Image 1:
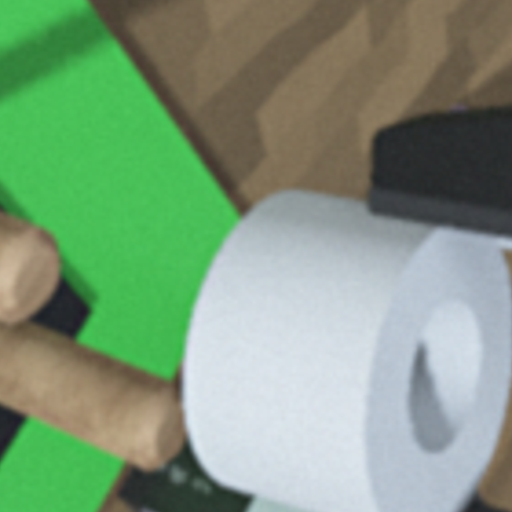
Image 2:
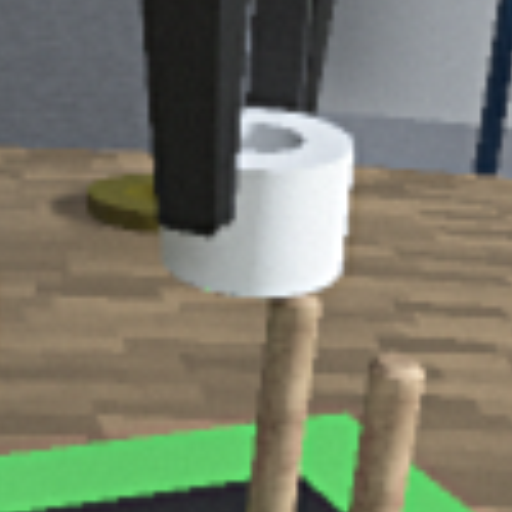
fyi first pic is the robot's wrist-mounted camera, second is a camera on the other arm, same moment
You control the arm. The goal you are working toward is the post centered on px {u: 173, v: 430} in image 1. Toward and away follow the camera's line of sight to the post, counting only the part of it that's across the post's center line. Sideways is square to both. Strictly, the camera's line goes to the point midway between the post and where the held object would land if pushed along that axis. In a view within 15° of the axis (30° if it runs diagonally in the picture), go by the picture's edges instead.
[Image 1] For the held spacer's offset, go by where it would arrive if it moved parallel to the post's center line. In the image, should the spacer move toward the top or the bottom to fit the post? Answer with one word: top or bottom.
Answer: bottom
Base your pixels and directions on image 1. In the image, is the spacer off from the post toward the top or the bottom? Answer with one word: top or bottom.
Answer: top
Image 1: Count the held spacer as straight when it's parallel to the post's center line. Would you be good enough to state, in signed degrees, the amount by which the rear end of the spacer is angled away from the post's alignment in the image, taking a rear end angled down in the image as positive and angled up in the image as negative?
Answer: -6°
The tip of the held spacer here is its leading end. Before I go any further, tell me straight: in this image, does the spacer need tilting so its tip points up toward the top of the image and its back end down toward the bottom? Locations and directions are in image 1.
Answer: Yes
